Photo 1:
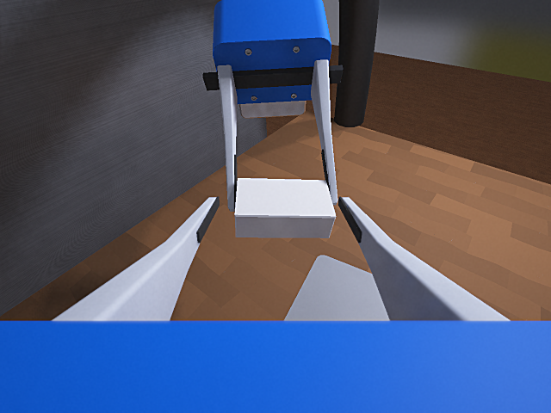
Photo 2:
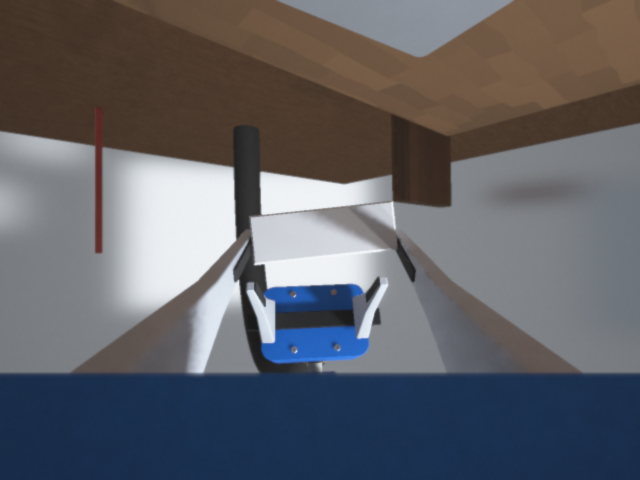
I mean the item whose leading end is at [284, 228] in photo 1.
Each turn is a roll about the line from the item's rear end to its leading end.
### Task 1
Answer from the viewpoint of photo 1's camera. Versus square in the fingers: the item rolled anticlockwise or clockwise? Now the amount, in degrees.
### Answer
Clockwise, 6.2°
